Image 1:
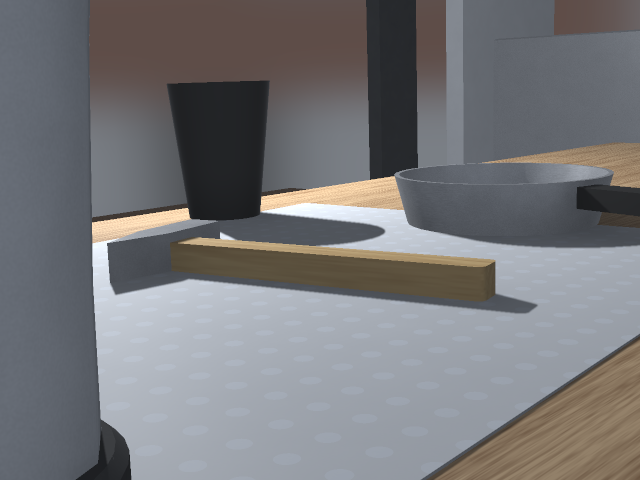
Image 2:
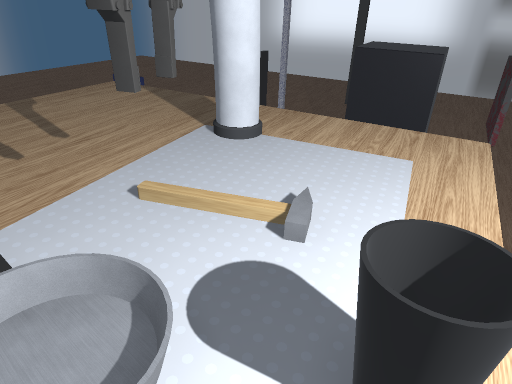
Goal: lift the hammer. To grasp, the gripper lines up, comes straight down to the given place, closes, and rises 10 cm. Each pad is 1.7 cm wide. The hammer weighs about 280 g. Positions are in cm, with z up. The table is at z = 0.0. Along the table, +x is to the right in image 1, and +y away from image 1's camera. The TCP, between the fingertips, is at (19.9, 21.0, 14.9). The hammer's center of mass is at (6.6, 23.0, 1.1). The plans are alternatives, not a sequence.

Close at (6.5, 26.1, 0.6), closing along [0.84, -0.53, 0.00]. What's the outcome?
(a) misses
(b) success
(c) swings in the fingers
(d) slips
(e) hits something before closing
b

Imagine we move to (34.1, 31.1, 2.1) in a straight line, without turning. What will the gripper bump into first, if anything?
The pan

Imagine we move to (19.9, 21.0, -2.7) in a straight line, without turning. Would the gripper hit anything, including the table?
Yes.
